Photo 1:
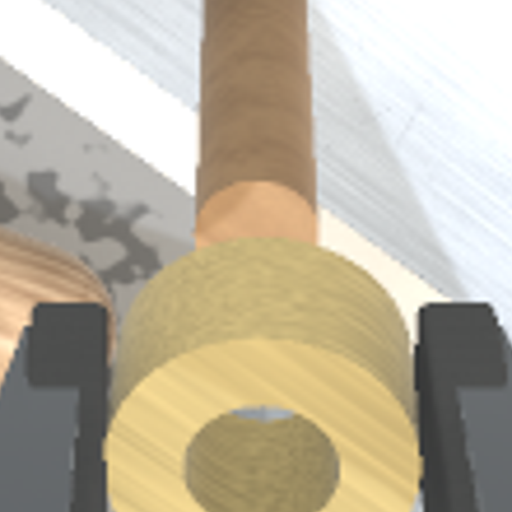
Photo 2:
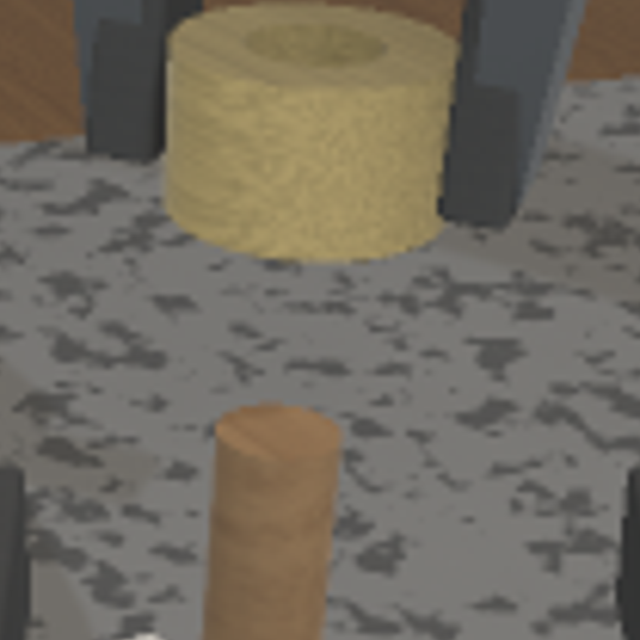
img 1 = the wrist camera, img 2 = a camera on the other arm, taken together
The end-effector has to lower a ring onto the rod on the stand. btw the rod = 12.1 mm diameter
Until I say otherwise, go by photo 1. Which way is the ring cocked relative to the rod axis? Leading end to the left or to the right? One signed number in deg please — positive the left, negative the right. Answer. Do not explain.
-1
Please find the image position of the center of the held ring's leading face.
[264, 361]
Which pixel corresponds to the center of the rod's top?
[256, 235]
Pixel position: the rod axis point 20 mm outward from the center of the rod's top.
[257, 352]
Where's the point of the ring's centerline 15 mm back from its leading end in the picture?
[261, 465]
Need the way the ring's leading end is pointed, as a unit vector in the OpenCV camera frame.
[0.04, -0.54, 0.84]
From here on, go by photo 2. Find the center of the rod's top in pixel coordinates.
[279, 431]
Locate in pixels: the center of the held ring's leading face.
[304, 210]
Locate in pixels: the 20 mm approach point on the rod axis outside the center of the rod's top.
[295, 235]
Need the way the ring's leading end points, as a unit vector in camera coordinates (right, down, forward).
[-0.04, 0.90, 0.44]
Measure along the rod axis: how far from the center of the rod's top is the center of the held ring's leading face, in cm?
2.2 cm
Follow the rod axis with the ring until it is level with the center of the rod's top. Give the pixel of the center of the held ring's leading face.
[286, 429]
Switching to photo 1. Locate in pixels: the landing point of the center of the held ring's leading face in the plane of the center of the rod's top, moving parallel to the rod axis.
[262, 229]
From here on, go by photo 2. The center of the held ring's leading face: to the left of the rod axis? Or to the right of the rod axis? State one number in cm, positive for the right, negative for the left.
+0.1
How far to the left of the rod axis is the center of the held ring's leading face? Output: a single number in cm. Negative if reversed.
-0.1
